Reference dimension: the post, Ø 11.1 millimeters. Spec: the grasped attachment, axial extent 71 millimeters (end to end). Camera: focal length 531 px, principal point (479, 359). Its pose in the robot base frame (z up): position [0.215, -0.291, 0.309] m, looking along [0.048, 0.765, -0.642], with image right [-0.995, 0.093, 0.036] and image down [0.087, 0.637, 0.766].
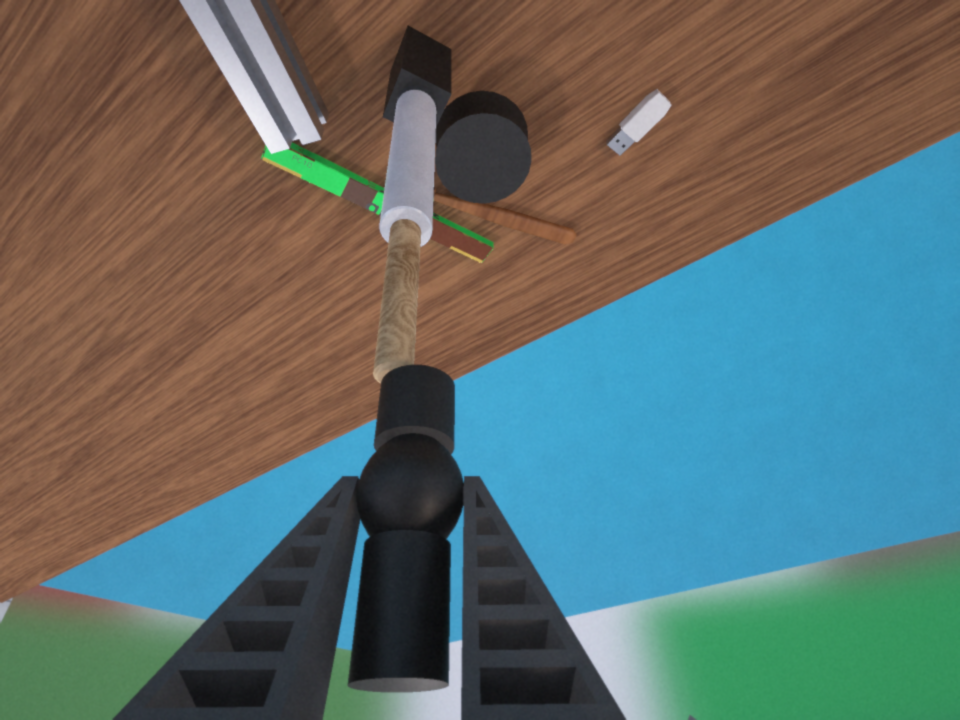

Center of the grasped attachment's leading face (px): (418, 386)
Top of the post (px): (392, 378)
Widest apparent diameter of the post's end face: 30 px
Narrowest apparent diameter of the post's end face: 18 px
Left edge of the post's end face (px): (377, 377)
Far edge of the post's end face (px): (392, 387)
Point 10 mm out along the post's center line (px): (390, 408)
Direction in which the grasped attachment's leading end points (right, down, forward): [-0.02, -0.78, 0.62]
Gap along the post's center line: 0.0023 m
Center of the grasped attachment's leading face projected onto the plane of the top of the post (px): (418, 379)
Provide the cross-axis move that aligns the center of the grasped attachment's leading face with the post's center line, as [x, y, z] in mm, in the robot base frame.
[6.9, -1.5, 0.0]
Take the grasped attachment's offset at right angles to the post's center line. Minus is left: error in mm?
7.0 mm
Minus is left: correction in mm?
-7.0 mm
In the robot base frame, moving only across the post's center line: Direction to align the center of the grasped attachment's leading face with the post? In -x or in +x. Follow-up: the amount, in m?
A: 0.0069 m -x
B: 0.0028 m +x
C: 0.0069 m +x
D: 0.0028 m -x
C
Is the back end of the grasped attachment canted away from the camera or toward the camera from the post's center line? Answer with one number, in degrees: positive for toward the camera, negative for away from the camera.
-1
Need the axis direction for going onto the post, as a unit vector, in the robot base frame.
[0.00, 0.00, -1.00]
